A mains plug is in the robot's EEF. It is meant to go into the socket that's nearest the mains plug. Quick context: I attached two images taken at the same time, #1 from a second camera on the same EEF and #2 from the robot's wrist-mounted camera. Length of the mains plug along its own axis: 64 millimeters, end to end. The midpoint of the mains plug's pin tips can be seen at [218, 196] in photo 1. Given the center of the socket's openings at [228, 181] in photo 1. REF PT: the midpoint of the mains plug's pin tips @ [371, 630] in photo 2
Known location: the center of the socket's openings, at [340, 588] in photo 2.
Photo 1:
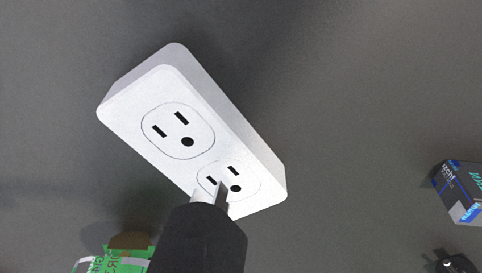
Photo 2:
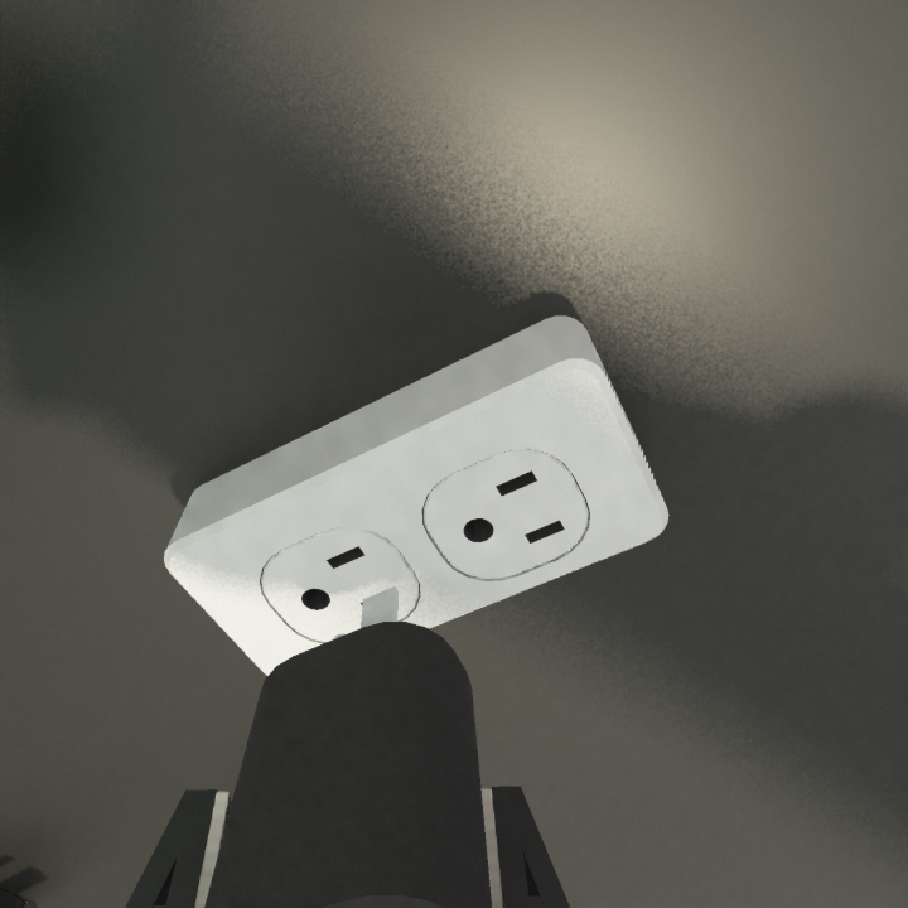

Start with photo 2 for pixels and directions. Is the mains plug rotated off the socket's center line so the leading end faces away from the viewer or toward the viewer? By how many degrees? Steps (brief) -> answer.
If it were straight, the mains plug would be seen about 45° from end-on
It's seen about 38° from end-on
Its tail end leans 45 - 38 = 7° toward the viewer, so its leading end points away from the viewer
Final answer: Away, 7 degrees
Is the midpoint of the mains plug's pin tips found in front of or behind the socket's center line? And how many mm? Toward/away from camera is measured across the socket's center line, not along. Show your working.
Photo 2: leading end at [371, 630], socket at [340, 588]
Photo 1: leading end at [218, 196], socket at [228, 181]
Let g be the gap along the axis, d the offset away from photo 2's camera, and s the offset to the right in photo 2
s ≈ 6.9 mm
In photo 2 it looks 6.7 mm out along the axis: 0.67 g + 0.74 d - 0.02 s = 6.7
In photo 1 it looks -4.2 mm across the axis (right is positive): 1.0 d - 0.04 s = -4.2
Solving: g = 14.5 mm, d = -3.9 mm
Final answer: In front, 3.9 mm
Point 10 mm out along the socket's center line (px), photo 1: [227, 198]
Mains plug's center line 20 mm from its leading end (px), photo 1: [207, 235]
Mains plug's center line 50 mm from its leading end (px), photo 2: [351, 882]
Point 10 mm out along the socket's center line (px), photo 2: [335, 624]
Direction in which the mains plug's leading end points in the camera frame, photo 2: [-0.04, -0.42, 0.91]
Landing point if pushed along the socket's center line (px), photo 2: [377, 577]
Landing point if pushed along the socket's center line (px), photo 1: [220, 171]
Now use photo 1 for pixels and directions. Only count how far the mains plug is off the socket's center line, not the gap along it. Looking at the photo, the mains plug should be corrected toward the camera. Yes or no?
No
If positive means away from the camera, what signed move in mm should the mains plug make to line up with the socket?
+6.7 mm
